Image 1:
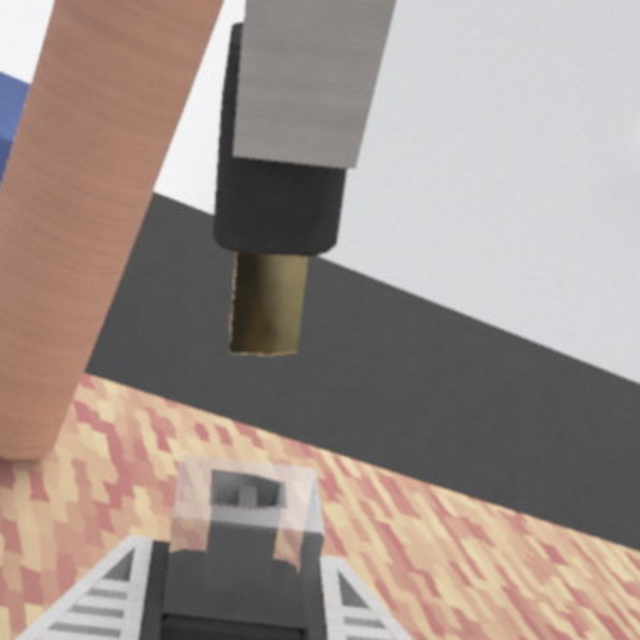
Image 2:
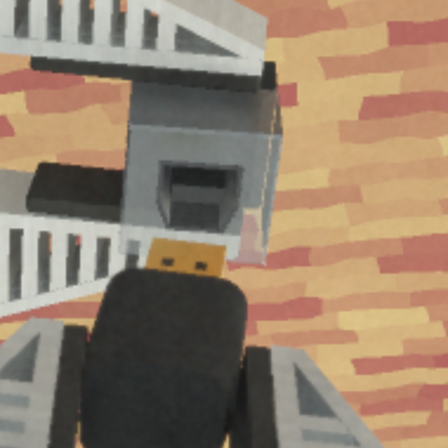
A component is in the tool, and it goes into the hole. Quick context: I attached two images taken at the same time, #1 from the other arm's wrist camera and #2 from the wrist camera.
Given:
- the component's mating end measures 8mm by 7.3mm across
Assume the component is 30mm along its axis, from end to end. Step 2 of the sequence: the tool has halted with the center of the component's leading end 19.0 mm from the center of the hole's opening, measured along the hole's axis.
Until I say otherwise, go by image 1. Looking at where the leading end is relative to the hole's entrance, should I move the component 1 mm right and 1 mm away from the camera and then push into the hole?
No. Swing the component's tail end 3° right and 6° away from the camera, pivoting on its leading end. Then make that move, and push it straight in.
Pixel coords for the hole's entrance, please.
[248, 490]
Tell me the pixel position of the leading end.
[262, 340]
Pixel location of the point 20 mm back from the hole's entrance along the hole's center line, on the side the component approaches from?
[273, 329]
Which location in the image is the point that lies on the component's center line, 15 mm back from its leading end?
[276, 201]
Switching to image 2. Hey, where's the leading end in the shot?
[187, 270]
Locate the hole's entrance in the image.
[198, 197]
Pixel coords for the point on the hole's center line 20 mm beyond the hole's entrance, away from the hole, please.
[198, 284]
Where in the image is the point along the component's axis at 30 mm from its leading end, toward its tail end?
[151, 418]
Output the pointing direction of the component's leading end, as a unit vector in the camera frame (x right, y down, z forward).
[0.18, -0.53, 0.83]
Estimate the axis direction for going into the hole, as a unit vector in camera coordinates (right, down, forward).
[0.07, -0.58, 0.81]
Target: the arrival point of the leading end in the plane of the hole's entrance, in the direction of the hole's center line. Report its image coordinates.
[187, 189]
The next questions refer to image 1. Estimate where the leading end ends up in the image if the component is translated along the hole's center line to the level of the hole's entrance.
[239, 494]
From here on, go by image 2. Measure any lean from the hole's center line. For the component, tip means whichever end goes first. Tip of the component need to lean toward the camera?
Yes
